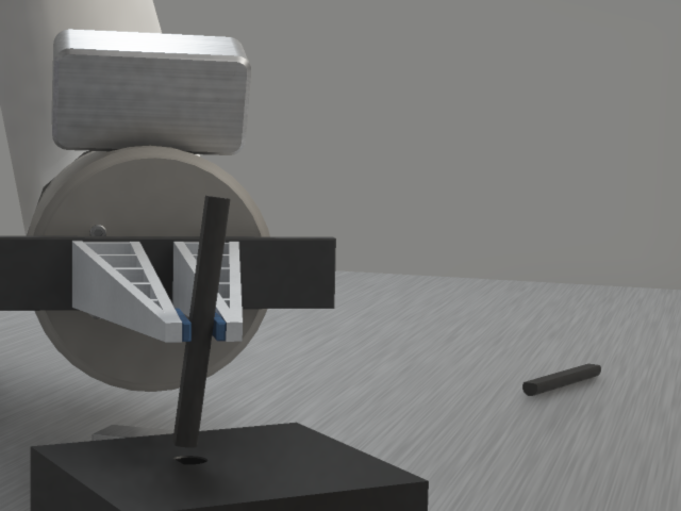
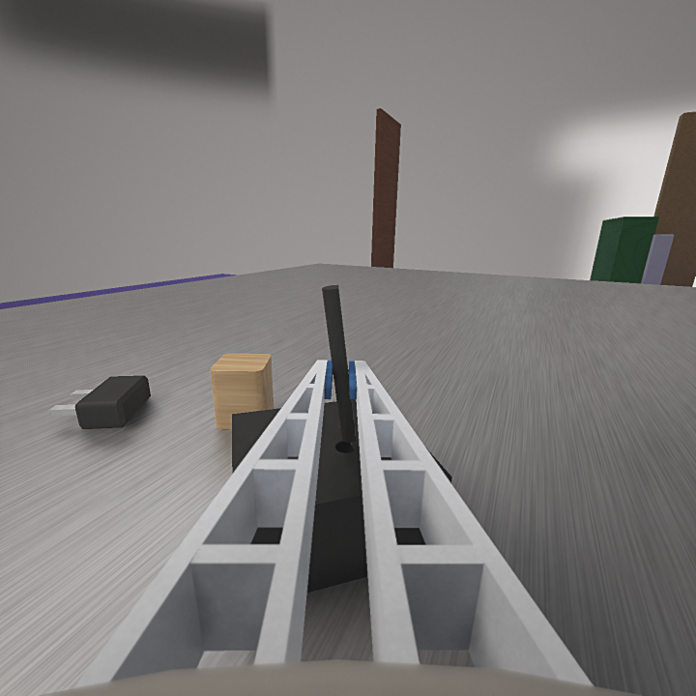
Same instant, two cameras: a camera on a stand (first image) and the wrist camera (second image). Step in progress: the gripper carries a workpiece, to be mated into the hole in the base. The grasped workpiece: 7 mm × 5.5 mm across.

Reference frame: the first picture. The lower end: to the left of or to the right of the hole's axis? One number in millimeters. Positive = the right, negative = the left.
-1.7
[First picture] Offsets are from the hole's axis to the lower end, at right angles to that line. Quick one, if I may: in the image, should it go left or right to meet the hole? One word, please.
right
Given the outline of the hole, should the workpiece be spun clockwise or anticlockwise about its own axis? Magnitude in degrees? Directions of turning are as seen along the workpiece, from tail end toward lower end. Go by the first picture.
anticlockwise, 16°
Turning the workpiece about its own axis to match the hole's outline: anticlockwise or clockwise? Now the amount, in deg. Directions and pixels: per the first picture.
anticlockwise, 16°
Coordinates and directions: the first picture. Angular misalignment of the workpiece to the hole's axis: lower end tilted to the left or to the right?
left
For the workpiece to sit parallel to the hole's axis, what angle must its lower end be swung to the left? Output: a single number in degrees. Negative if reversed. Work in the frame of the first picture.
-7
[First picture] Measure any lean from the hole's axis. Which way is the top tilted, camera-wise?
Away from the camera.
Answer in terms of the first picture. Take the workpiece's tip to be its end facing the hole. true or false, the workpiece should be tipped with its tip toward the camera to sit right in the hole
false
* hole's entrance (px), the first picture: (189, 460)
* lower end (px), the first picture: (182, 444)
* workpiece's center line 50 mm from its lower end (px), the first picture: (210, 232)
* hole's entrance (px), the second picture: (346, 446)
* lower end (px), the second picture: (350, 437)
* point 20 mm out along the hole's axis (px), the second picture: (346, 399)
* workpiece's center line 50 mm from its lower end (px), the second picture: (335, 311)
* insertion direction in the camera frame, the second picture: [-0.02, 0.95, 0.31]
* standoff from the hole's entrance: 3.9 mm
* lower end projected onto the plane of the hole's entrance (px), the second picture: (350, 445)
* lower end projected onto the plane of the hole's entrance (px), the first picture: (182, 460)
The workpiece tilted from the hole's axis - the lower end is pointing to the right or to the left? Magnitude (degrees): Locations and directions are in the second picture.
right, 7°
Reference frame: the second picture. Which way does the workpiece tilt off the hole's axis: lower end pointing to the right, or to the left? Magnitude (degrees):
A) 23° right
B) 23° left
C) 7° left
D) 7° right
D
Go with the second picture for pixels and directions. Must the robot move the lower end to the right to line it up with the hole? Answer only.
no
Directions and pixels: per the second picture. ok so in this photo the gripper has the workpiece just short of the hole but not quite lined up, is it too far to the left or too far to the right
too far to the right
